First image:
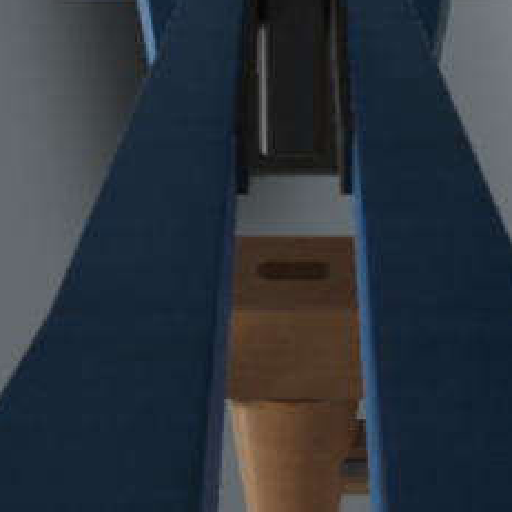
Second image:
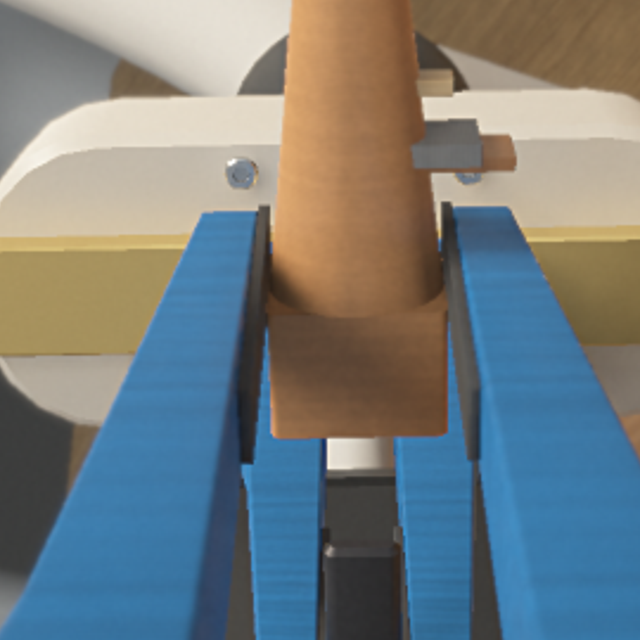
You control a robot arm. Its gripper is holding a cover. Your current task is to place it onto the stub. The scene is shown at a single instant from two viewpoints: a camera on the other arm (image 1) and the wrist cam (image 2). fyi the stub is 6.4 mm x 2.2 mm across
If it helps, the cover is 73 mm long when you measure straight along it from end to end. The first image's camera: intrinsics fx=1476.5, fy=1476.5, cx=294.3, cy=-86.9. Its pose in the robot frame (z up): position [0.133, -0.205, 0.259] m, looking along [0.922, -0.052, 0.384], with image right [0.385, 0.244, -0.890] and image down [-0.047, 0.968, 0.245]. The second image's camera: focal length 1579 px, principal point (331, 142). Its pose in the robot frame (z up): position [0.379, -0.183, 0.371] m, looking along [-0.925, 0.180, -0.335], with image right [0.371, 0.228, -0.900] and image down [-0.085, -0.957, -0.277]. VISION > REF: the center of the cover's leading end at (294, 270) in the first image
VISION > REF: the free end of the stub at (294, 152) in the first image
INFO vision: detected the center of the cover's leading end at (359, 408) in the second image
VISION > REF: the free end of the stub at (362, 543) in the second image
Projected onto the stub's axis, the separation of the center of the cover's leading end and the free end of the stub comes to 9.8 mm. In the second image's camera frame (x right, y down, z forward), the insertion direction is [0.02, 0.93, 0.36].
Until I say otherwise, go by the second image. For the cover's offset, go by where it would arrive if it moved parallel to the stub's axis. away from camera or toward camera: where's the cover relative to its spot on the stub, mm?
away from camera, 5.1 mm
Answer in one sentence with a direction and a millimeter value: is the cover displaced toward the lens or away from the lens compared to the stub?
It is displaced 5.1 mm away from the lens.
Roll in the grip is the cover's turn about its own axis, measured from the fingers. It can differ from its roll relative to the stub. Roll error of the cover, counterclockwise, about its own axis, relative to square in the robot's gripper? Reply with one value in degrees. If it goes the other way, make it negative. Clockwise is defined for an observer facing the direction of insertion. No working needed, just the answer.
0
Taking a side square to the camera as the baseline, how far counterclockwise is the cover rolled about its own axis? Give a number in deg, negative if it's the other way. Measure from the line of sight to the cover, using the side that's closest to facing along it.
0
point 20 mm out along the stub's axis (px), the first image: (294, 313)
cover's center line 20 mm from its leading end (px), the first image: (294, 423)
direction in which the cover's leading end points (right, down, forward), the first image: [0.00, -0.87, -0.48]
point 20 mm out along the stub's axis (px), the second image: (358, 326)
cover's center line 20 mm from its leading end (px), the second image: (354, 185)
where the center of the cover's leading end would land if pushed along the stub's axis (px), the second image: (361, 507)
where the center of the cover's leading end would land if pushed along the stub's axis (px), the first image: (294, 187)
